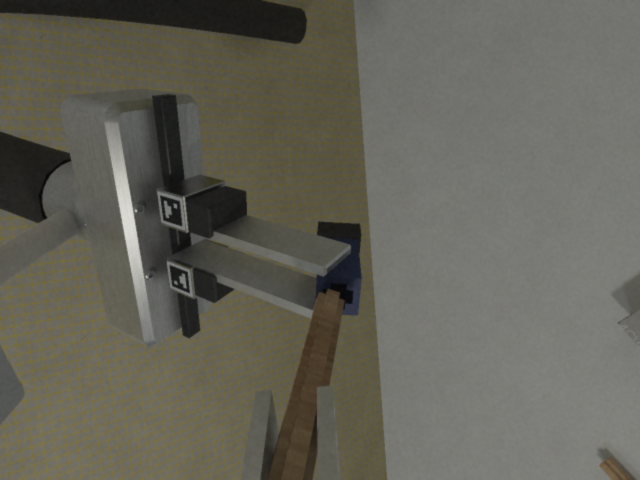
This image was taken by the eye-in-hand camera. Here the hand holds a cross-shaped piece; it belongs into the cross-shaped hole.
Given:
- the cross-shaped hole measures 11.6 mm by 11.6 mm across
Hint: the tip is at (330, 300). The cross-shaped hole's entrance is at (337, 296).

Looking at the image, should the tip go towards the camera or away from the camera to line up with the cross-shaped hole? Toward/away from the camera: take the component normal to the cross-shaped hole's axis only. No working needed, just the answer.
towards
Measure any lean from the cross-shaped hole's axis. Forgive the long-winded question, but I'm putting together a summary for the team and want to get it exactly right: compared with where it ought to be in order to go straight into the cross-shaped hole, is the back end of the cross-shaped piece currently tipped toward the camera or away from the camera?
Away
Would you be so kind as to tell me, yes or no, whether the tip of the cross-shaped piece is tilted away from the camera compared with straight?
No
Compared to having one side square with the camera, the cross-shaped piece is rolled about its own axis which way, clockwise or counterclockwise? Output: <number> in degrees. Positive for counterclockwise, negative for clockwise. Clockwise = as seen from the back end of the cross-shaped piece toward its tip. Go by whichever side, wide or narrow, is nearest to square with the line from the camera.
-6.5
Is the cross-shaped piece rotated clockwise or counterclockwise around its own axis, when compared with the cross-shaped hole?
clockwise
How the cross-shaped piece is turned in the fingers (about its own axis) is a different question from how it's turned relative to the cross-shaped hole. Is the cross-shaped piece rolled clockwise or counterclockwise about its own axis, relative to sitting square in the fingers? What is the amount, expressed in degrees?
clockwise, 20.6°
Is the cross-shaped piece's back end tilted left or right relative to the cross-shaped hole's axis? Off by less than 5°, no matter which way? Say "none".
left
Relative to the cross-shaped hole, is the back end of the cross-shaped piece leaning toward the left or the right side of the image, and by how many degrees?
Toward the left side, 7.0 degrees
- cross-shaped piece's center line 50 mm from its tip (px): (304, 410)
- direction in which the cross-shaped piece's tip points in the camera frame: [0.16, -0.49, 0.86]
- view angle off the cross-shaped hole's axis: 33.7°
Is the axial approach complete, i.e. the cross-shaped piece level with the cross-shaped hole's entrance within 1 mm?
yes
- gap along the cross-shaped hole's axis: 0.9 mm
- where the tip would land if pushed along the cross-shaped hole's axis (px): (330, 299)
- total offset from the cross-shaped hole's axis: 3.3 mm
